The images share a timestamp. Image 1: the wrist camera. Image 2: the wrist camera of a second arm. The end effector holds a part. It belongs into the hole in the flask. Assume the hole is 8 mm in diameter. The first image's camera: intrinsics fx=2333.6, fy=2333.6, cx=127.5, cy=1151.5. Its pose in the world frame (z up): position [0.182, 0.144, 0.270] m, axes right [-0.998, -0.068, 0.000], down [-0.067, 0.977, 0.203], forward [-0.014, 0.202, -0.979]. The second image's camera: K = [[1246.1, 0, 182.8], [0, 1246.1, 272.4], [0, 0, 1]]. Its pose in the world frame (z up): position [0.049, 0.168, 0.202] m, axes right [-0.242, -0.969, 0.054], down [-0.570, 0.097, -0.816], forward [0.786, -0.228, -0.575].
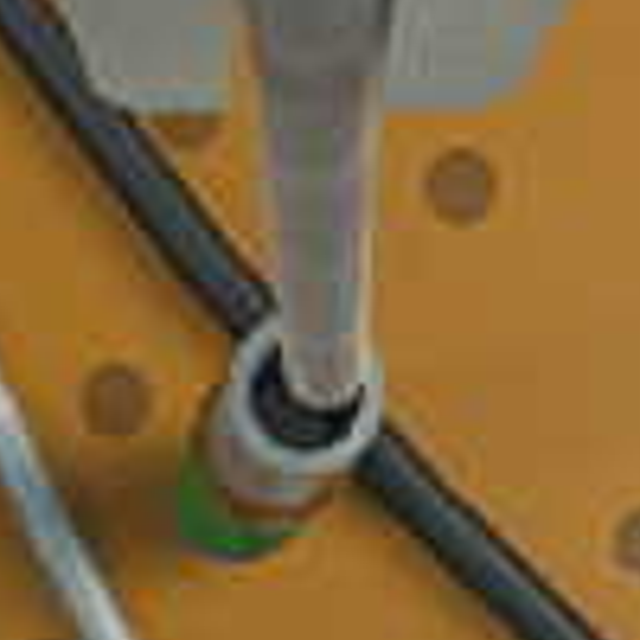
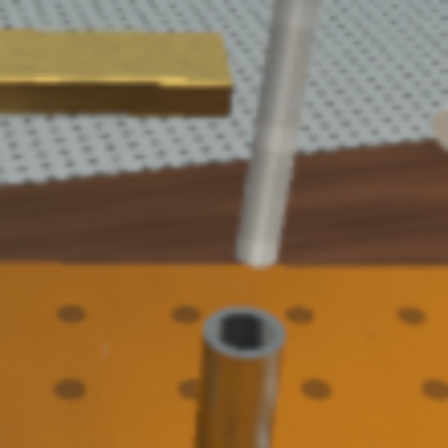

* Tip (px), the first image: (325, 365)
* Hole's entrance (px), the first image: (305, 393)
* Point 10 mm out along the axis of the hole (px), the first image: (317, 375)
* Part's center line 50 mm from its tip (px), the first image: (315, 98)
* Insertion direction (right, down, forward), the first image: [0.00, -0.20, 0.98]
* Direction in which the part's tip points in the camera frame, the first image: [0.09, -0.11, 0.99]
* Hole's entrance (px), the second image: (244, 331)
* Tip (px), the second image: (255, 256)
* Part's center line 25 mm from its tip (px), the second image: (286, 65)
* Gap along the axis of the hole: 12.1 mm
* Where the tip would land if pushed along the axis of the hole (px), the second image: (247, 332)
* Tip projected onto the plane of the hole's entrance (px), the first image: (311, 388)
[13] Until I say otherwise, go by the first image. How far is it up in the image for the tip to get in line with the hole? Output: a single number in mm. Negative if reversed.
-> -0.3
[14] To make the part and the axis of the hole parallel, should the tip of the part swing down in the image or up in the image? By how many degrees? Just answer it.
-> Up, 5 deg
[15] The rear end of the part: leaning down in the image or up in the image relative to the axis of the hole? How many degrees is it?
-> Up, 5 deg
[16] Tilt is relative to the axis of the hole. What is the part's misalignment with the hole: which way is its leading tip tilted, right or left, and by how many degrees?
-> Right, 5 degrees
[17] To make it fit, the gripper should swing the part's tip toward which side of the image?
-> Left
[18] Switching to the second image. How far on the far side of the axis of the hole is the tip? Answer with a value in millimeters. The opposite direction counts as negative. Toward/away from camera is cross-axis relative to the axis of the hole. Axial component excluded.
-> -0.2
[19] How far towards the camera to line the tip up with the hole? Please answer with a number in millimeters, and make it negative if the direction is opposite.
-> -0.2
